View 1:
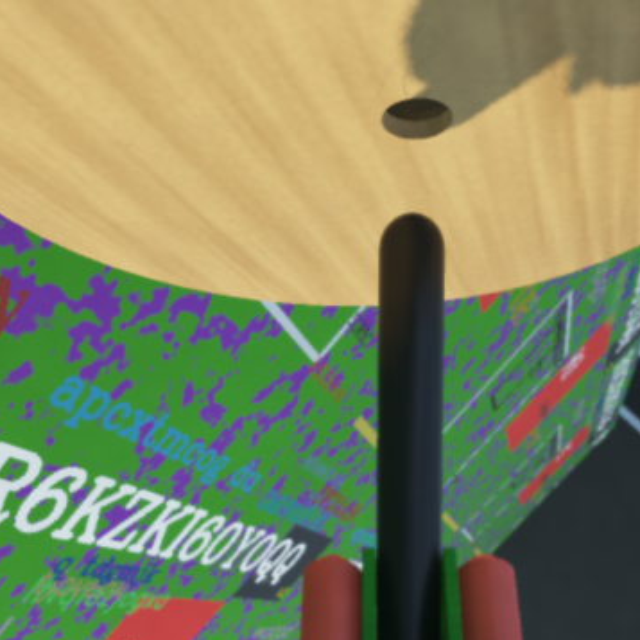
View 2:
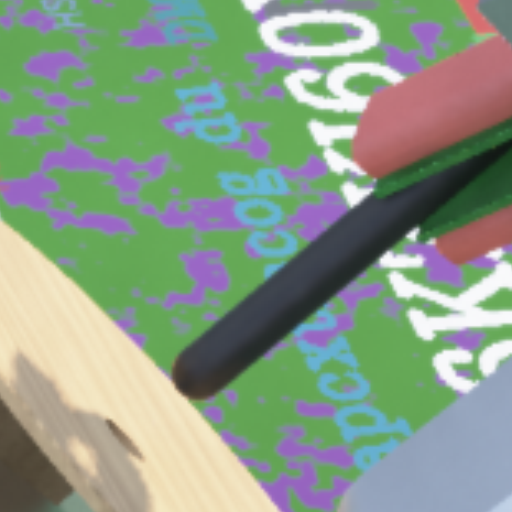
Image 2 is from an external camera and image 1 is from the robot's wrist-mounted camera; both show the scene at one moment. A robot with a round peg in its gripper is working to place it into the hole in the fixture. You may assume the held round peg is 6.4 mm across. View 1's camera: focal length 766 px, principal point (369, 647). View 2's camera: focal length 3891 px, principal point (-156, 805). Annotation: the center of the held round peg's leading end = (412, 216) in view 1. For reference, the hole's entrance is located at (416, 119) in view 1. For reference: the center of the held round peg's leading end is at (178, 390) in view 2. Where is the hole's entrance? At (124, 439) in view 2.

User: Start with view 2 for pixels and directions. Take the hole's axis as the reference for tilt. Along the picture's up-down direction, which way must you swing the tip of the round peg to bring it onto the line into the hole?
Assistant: Downward
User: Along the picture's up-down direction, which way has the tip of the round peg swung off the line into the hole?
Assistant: Upward
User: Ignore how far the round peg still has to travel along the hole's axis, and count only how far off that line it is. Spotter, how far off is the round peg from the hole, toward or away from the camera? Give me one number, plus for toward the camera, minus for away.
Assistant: -1.1 mm
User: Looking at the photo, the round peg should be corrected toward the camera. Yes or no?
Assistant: Yes
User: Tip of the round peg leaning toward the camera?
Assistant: No
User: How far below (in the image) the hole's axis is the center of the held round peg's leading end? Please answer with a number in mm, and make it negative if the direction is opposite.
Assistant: -0.1
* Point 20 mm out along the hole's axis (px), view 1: (415, 343)
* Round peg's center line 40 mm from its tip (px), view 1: (407, 639)
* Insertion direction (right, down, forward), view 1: [0.00, -1.00, -0.10]
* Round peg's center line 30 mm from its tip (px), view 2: (383, 218)
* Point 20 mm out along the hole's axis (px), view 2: (257, 322)
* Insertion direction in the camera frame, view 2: [-0.72, 0.63, 0.29]
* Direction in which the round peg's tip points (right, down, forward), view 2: [-0.73, 0.60, 0.33]
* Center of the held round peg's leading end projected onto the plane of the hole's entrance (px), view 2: (125, 437)
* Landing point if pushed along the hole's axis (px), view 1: (412, 126)
